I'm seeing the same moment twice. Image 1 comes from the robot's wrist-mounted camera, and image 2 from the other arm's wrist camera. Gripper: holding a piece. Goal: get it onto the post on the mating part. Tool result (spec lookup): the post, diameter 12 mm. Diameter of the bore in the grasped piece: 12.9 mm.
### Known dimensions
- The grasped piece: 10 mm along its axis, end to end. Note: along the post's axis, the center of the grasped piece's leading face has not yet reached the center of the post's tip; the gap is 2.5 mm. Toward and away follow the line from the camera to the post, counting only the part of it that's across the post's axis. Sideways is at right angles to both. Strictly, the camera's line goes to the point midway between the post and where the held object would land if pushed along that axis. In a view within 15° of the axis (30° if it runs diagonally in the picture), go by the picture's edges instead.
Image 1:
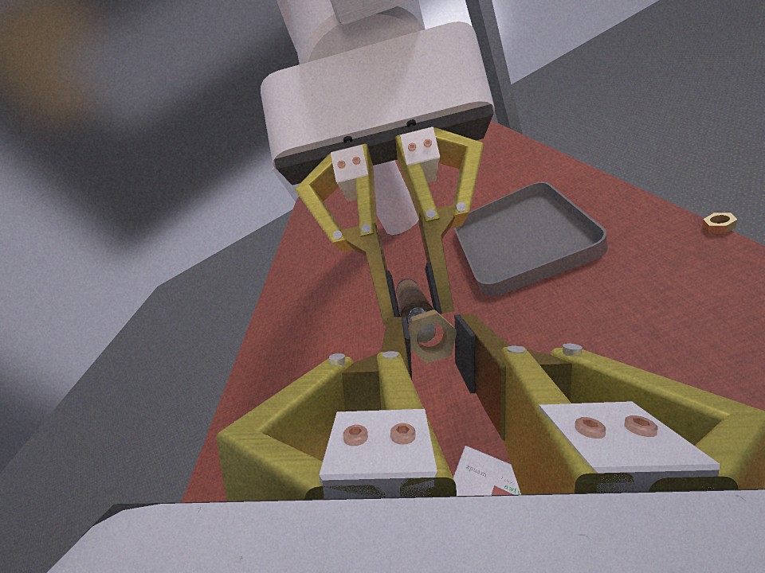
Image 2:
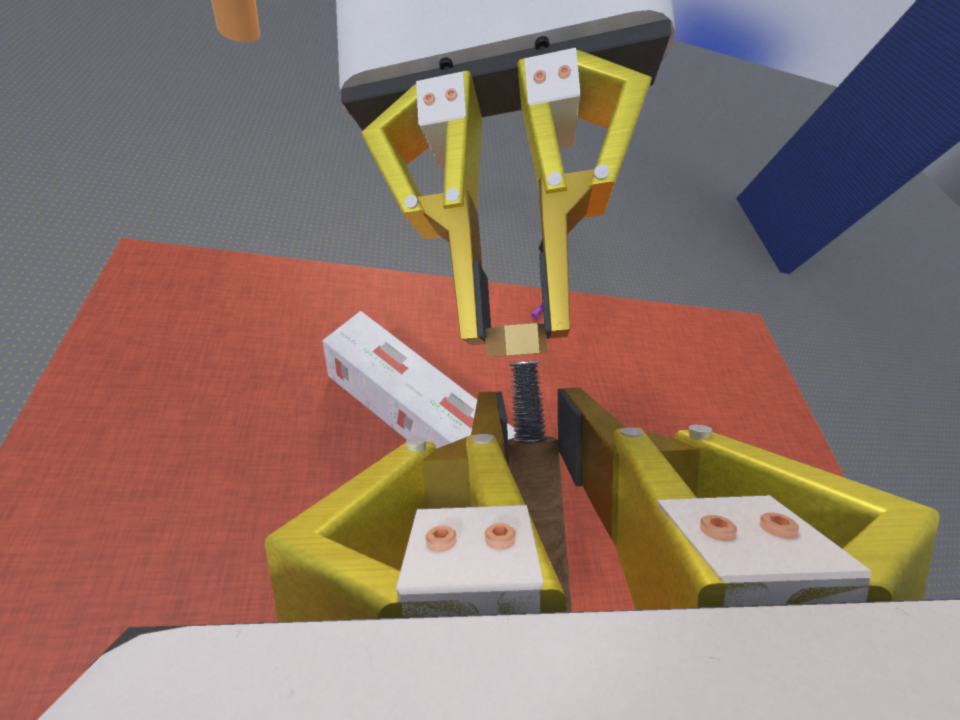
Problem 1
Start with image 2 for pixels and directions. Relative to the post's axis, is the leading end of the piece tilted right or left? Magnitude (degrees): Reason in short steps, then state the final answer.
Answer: Leading end at (517, 355)
10 mm back along its center line: (515, 327)
If it were straight, that would be at (515, 327)
The difference has a component of 0.1 px left
At about 2.81 px/mm, that's 0.1 / 2.81 = 0.0 mm
Its back end leans asin(0.0 / 10) = 0° that way
Final answer: 0°
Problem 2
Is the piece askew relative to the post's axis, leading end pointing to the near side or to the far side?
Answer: far side
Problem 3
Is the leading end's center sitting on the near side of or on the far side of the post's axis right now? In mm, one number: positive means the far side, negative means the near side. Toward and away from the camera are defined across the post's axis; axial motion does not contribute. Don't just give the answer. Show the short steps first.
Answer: Image 2: leading end at (517, 355), post at (524, 361)
Image 1: leading end at (429, 332), post at (423, 331)
Let g be the gap along the axis, d the offset away from image 2's camera, and s the offset to the right in image 2
s ≈ -2.3 mm
In image 2 it looks 2.5 mm out along the axis: 1.0 g - 0.02 d = 2.5
In image 1 it looks 1.4 mm out along the axis: 0.29 g + 0.93 d - 0.24 s = 1.4
Solving: g = 2.5 mm, d = 0.1 mm
Final answer: 0.1
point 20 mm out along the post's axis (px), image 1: (428, 345)
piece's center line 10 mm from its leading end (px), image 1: (431, 338)
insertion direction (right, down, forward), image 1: [0.04, -0.13, 0.99]
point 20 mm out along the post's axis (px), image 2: (520, 305)
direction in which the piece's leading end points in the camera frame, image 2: [0.08, 1.00, 0.01]
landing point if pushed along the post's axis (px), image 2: (517, 361)
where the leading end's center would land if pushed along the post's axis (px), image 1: (428, 331)
